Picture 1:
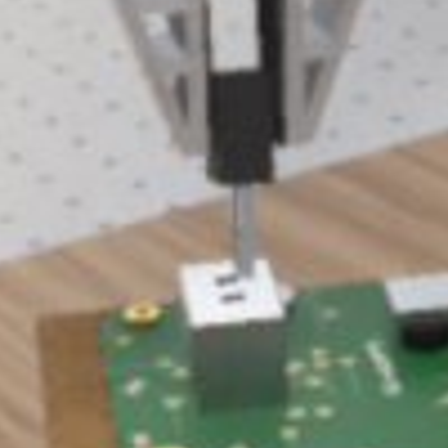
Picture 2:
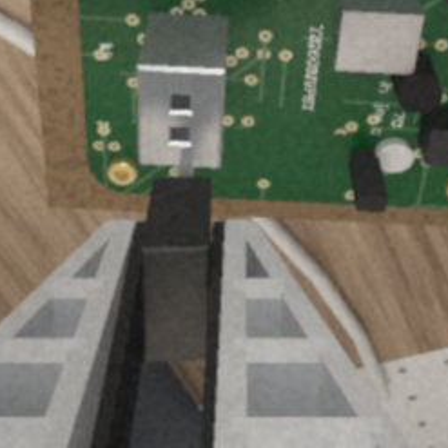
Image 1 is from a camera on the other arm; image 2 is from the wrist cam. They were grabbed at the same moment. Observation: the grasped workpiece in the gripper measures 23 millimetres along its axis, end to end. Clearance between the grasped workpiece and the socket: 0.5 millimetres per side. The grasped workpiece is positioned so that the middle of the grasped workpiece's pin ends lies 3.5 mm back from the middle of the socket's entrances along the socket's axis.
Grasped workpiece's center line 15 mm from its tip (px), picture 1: (238, 143)
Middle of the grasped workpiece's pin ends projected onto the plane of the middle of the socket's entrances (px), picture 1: (246, 305)
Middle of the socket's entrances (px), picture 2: (180, 120)

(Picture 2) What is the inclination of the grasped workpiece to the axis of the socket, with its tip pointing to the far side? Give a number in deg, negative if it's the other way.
17

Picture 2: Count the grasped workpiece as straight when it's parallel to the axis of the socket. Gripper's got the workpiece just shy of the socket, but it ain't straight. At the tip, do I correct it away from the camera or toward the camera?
Toward
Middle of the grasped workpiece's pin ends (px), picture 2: (187, 172)
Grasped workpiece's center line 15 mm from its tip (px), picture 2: (181, 249)
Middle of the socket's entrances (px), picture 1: (230, 288)

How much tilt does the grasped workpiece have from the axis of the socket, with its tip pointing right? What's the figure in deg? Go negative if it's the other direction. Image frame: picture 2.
0

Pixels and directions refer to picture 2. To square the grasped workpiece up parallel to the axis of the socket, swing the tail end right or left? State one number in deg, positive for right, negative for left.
0
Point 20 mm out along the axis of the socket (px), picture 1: (220, 125)

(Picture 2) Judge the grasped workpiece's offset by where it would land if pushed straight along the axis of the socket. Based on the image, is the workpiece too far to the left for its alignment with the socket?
No

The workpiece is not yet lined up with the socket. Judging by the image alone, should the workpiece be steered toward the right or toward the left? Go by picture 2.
Toward the left
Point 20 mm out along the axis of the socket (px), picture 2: (160, 264)
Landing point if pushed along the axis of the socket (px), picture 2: (190, 151)

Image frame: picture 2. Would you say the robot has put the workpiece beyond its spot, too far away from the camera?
Yes
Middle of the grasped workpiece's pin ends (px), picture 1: (245, 277)
